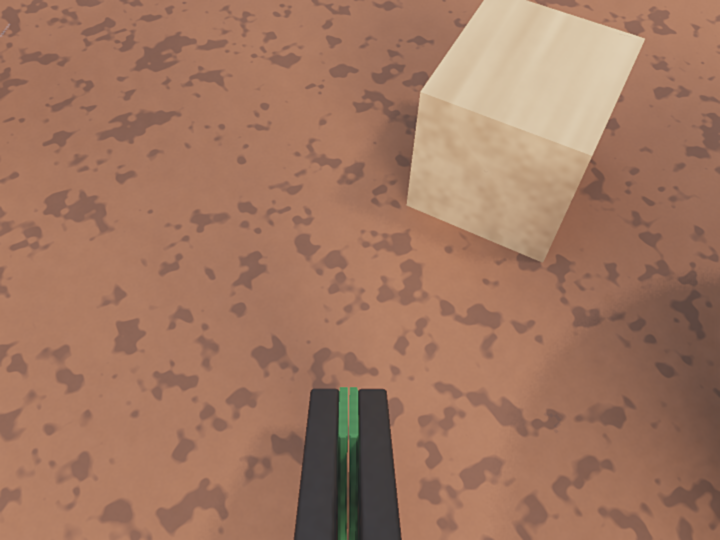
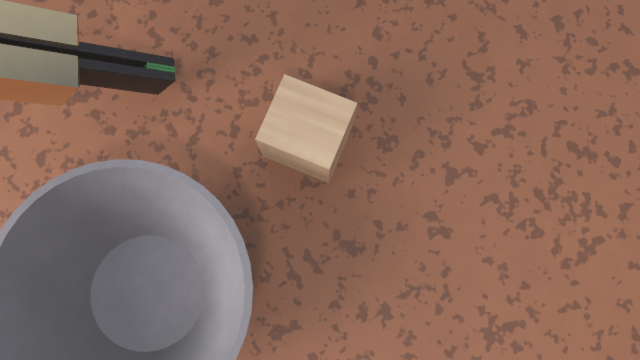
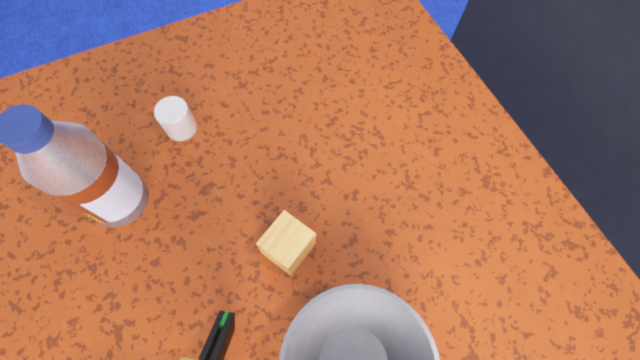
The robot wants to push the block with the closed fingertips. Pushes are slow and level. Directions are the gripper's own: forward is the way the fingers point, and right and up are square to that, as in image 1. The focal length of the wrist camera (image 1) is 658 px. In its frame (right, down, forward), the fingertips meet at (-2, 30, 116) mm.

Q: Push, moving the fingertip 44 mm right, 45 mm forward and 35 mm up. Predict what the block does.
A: It slides, and turns counterclockwise by about 30° (seen from above).
